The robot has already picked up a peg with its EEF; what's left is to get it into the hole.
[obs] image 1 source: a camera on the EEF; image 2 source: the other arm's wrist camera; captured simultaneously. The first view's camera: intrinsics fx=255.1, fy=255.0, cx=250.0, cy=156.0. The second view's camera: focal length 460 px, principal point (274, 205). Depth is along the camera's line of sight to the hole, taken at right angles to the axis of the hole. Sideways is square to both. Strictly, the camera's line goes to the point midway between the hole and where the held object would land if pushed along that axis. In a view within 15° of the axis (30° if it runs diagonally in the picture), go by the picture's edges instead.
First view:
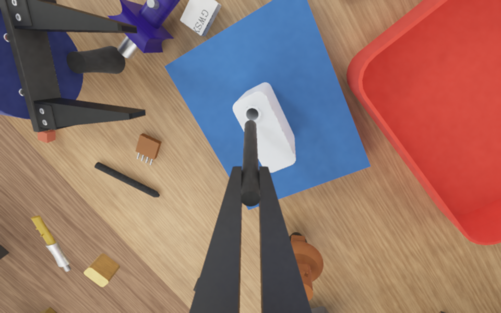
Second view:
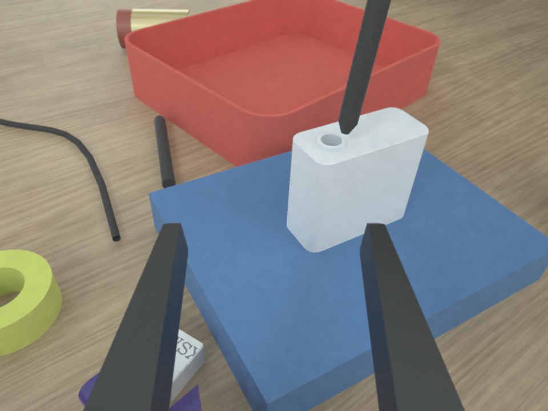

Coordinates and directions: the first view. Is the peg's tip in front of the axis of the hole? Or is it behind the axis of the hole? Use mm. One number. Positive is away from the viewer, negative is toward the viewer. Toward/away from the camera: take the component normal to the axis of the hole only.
4

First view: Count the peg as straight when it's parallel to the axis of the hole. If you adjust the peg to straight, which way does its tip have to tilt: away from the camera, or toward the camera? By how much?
Away from the camera, 3 degrees

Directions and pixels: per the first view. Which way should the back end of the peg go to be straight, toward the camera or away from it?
Toward the camera, by 3°.
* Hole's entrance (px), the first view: (252, 114)
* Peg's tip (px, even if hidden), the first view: (250, 122)
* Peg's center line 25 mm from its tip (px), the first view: (250, 139)
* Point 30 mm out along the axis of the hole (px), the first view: (245, 127)
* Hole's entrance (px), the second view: (331, 140)
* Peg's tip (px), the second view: (344, 132)
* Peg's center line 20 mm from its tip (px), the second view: (358, 82)
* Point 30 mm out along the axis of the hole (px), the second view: (341, 66)
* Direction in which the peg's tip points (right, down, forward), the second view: [-0.15, 0.83, 0.53]
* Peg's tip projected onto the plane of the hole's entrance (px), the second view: (343, 141)
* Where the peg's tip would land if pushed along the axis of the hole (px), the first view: (251, 121)

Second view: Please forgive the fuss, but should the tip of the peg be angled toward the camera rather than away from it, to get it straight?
No

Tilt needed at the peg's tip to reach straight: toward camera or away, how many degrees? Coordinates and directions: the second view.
Away, 9°
